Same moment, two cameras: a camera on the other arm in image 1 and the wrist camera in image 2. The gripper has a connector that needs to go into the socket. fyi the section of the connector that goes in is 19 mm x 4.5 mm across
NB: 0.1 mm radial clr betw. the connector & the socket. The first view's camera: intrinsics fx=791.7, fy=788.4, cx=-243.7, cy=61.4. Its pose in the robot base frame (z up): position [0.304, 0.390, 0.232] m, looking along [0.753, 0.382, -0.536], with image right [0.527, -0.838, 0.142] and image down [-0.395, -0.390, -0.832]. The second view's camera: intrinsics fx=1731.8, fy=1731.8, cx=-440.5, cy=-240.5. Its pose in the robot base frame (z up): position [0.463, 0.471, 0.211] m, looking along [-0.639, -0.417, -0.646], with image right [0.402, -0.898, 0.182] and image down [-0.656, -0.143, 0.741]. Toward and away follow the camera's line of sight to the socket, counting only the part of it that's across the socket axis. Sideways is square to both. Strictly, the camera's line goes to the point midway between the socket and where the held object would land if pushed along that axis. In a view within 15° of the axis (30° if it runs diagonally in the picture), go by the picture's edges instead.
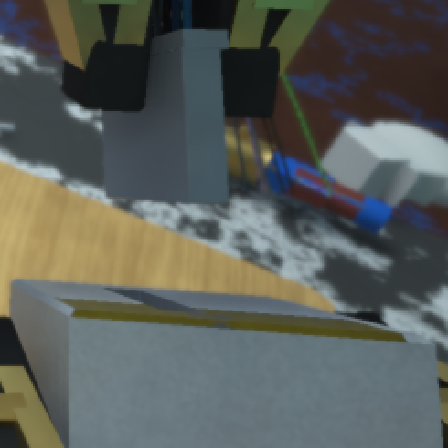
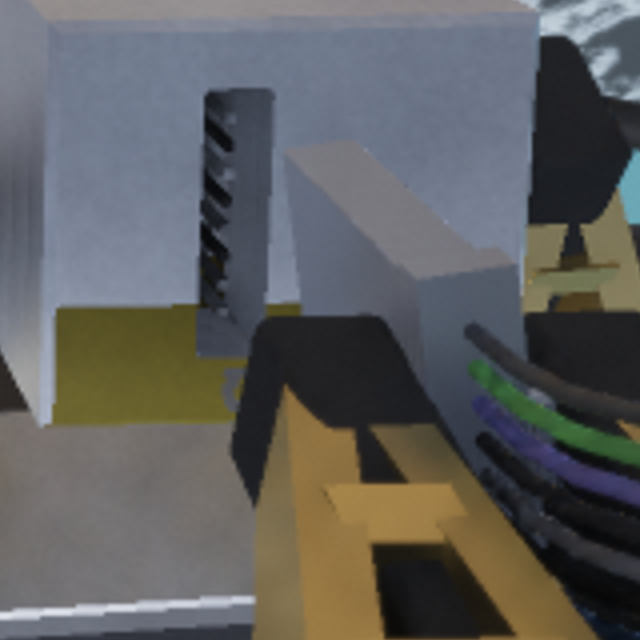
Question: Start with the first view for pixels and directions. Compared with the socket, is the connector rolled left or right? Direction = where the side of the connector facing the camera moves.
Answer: Right
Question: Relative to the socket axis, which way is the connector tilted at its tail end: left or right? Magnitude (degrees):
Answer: Left, 1 degree
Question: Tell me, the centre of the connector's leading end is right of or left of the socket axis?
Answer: Right
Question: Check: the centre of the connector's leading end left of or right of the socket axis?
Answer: Right
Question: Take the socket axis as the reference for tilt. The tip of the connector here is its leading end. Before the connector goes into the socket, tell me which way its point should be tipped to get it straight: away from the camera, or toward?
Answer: Toward
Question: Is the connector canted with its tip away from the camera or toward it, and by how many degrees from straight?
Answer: Tip away from the camera, 2°
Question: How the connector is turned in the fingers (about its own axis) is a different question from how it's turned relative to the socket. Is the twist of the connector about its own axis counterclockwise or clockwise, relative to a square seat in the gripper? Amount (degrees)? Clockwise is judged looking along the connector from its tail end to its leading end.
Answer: Counterclockwise, 9 degrees
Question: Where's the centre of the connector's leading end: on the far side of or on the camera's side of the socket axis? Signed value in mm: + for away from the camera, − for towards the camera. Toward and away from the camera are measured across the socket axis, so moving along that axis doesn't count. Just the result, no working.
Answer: +1.4
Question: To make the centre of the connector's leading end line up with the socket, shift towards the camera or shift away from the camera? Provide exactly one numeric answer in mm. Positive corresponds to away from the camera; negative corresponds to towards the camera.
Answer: -1.4
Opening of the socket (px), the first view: [149, 299]
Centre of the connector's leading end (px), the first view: [161, 201]
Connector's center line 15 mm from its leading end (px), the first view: [155, 76]
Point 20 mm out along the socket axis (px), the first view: [146, 126]
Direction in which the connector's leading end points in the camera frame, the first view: [-0.03, 0.99, -0.14]
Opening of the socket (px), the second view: [234, 224]
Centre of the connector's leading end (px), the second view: [334, 286]
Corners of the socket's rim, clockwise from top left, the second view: [204, 89], [275, 88], [264, 357], [195, 358]
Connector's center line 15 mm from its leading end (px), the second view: [450, 418]
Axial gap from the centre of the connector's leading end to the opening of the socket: 11.2 mm
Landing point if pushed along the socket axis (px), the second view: [261, 212]
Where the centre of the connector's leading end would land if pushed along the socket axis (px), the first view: [162, 299]
